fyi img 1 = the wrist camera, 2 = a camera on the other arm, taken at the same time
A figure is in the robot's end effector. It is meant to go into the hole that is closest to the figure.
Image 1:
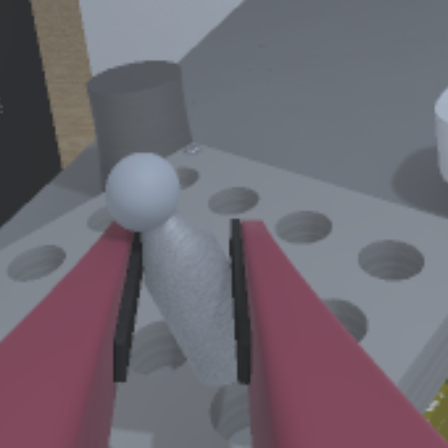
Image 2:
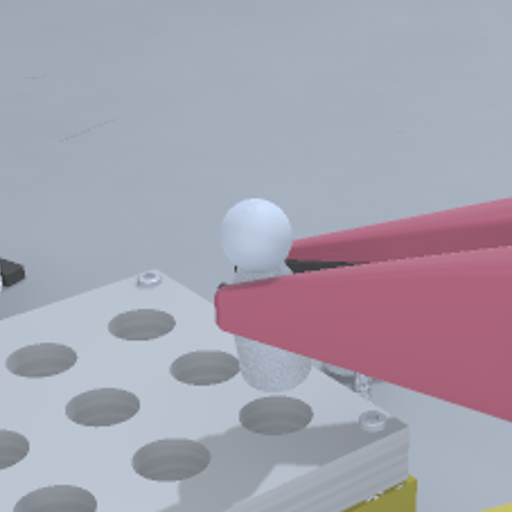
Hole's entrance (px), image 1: (251, 407)
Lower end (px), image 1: (231, 352)
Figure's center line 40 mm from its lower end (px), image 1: (130, 169)
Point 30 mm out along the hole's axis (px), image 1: (230, 263)
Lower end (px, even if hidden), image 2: (276, 367)
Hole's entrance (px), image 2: (275, 415)
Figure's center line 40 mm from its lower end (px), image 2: (253, 217)
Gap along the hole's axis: 13 mm
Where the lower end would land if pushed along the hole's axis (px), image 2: (279, 420)
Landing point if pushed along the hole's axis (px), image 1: (240, 413)
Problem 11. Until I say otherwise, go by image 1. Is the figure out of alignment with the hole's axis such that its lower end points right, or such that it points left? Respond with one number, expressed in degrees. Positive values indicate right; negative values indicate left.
+18
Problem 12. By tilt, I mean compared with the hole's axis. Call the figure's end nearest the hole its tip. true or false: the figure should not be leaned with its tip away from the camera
false
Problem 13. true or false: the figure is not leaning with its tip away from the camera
true
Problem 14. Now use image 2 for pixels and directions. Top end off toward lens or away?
toward
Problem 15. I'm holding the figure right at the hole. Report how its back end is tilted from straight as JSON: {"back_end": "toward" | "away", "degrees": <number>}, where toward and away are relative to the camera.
{"back_end": "toward", "degrees": 18}
